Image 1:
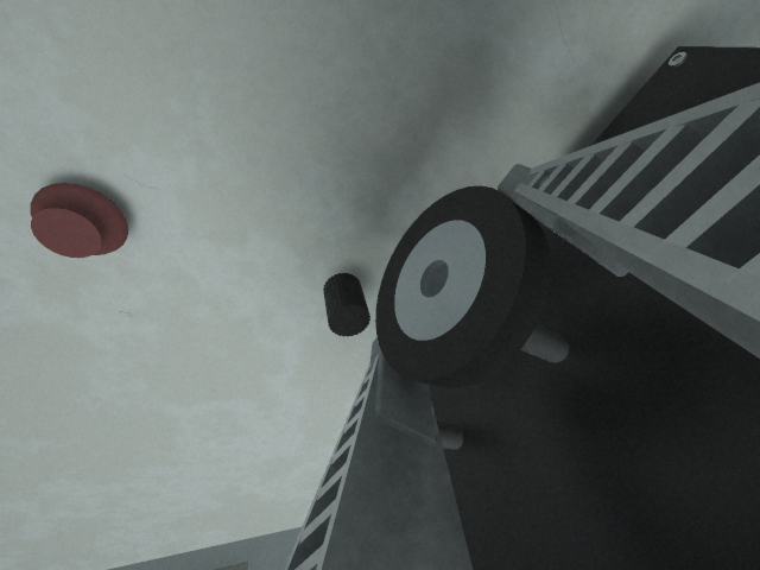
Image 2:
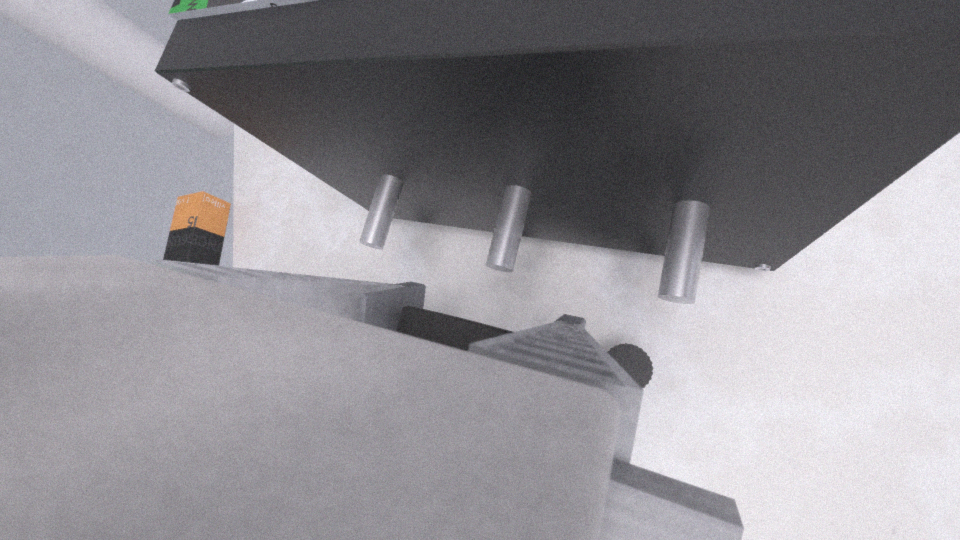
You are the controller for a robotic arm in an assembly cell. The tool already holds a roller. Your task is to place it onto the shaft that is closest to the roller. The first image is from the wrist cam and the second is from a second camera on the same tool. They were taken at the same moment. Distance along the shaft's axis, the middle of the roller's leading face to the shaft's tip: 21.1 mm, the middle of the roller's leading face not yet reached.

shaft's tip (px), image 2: (499,268)
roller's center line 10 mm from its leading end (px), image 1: (434,278)
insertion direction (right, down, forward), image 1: [0.81, 0.34, 0.48]
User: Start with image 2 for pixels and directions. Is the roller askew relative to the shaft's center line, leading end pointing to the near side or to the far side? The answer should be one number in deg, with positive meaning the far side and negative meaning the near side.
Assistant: 0
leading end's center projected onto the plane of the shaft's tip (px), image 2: (493,268)
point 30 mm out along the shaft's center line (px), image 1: (433,295)
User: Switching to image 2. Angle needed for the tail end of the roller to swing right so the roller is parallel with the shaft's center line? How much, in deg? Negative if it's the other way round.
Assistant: 0
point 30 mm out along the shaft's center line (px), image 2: (477,352)
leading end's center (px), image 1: (459,290)
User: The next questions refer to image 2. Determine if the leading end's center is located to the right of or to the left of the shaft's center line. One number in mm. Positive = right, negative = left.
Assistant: -2
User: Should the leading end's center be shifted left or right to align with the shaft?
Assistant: right
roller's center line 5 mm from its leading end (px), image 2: (475,339)
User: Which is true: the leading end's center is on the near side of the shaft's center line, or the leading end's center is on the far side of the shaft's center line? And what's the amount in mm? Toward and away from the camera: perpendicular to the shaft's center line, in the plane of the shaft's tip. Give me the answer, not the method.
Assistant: far side, 4 mm
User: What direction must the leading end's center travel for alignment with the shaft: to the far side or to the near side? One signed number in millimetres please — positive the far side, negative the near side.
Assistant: -4
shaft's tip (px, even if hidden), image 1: (503,325)
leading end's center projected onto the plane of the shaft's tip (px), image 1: (505,312)
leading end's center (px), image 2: (478,325)
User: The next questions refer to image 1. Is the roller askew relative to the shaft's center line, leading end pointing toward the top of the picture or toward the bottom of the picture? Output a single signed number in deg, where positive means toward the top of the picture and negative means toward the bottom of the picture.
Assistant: 0
